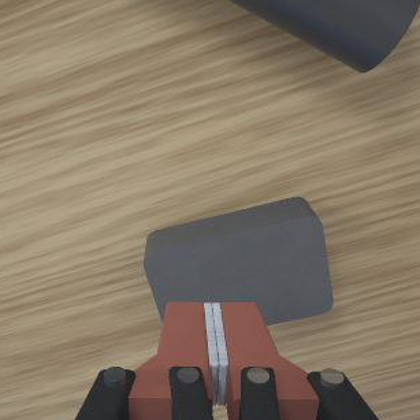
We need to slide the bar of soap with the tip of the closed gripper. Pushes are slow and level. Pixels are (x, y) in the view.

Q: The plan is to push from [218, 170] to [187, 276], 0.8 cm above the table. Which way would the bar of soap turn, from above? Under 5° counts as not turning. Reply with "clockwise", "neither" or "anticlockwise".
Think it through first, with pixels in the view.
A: In the view, it goes mostly down.
The center of mass is at [237, 271]. Projected to the push's height, it's at [235, 267].
The push's line passes left of the center of mass.
Pushing down, left of the center of mass, turns it counterclockwise.
Answer: anticlockwise
